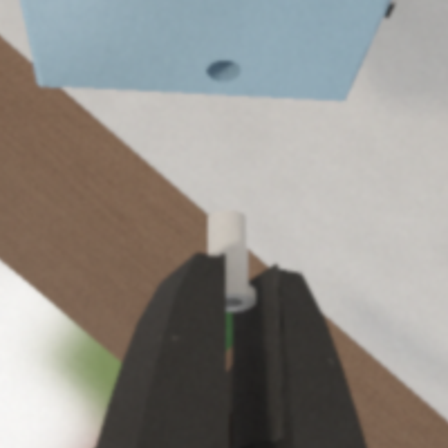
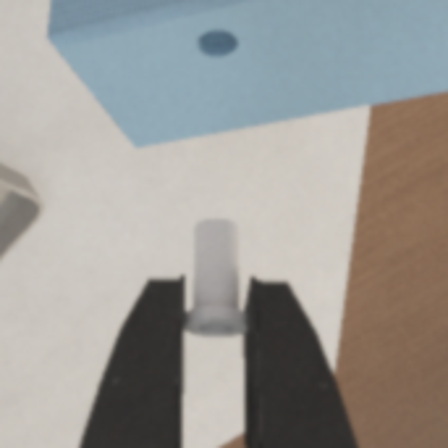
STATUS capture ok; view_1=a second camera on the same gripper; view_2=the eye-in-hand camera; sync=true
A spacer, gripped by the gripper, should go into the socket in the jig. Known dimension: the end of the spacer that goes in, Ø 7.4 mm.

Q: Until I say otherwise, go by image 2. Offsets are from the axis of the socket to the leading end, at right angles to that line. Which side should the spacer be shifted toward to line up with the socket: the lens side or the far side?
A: the lens side
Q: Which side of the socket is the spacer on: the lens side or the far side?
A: the far side
